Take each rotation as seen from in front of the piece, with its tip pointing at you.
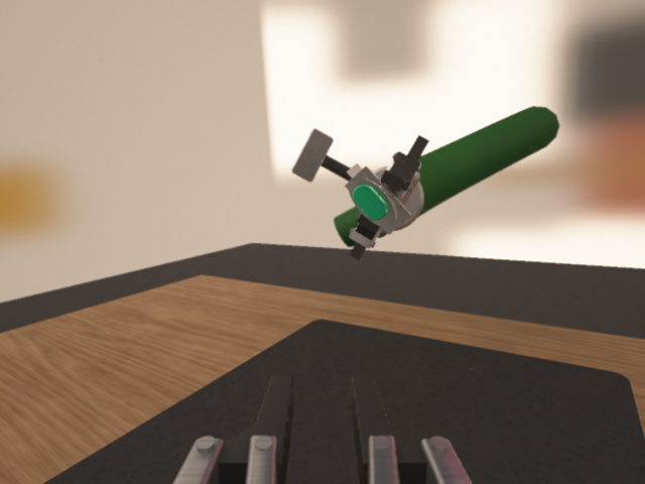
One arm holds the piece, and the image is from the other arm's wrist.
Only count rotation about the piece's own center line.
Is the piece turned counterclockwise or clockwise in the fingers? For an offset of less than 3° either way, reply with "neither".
clockwise
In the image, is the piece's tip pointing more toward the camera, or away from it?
toward
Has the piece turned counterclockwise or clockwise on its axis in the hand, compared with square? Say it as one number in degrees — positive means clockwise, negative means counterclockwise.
18.1
